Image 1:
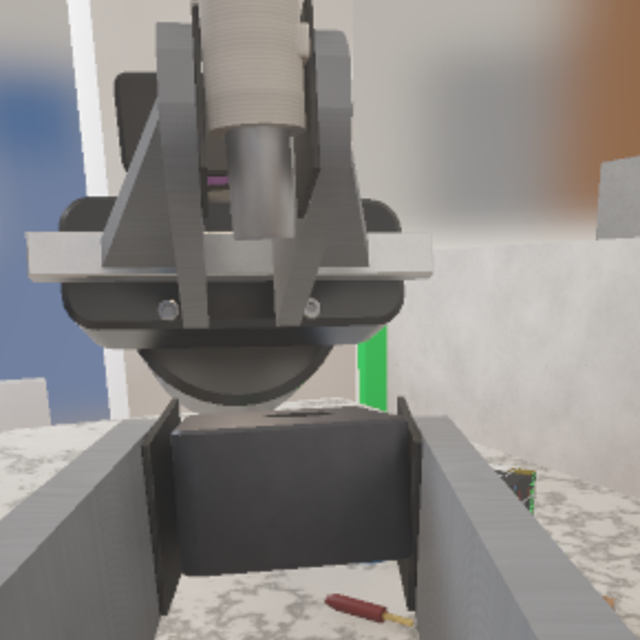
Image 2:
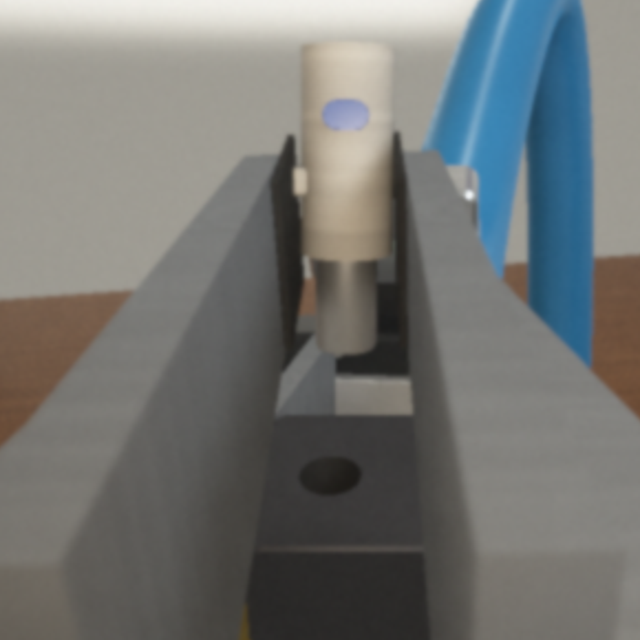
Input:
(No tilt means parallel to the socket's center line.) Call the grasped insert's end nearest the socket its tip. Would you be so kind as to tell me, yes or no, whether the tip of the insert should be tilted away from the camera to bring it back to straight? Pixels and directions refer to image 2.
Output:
Yes

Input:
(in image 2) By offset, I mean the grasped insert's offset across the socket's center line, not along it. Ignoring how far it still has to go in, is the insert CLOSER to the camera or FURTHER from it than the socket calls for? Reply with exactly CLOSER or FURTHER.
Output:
CLOSER

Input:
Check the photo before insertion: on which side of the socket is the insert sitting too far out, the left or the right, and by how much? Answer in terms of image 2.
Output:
The right, 2.7 mm

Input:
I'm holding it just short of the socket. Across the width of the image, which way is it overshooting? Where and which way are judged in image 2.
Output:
To the right.

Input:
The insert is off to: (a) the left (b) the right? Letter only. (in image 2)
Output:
b

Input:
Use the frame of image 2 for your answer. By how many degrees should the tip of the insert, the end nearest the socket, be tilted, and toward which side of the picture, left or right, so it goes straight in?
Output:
2° to the right

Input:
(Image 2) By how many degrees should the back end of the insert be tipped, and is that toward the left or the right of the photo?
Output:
2°, toward the left.

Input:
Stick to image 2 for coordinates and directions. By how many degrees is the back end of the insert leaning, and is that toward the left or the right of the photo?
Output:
2°, toward the right.
